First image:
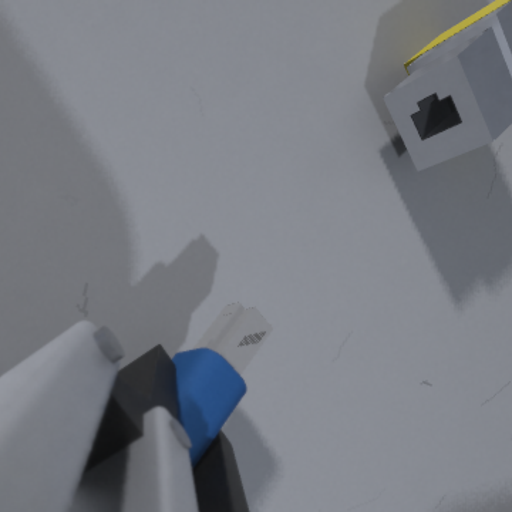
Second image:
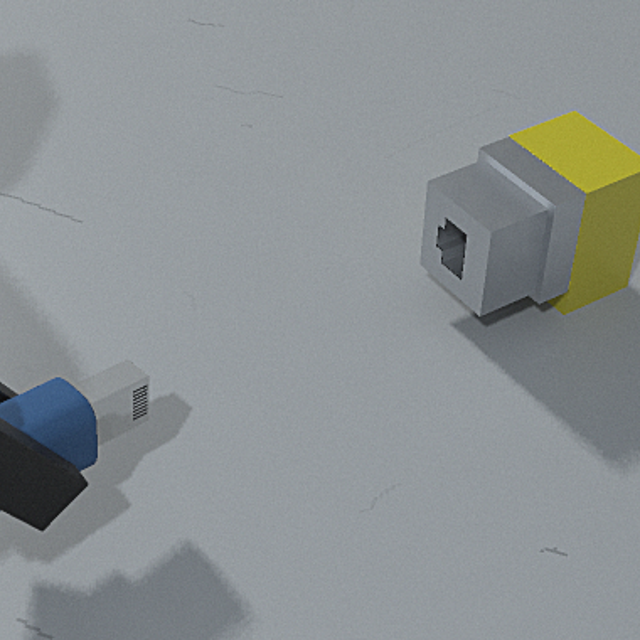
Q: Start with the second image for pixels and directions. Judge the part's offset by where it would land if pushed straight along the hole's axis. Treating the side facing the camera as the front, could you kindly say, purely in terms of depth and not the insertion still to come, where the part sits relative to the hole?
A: In front of it
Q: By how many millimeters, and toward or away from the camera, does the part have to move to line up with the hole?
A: 5 mm away from the camera.
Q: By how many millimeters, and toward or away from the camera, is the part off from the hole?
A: 5 mm toward the camera.
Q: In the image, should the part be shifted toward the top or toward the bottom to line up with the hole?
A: Toward the top
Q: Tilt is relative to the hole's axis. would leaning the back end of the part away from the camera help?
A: yes
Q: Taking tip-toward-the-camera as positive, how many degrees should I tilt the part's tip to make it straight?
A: 9 degrees
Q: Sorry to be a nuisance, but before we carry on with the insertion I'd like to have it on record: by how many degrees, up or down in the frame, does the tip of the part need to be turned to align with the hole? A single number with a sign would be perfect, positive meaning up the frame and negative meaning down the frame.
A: -3°
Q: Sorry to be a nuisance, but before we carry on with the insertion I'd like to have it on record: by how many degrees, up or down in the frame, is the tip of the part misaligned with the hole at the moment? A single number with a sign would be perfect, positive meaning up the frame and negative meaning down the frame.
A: +3°
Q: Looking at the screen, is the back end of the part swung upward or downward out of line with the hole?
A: downward
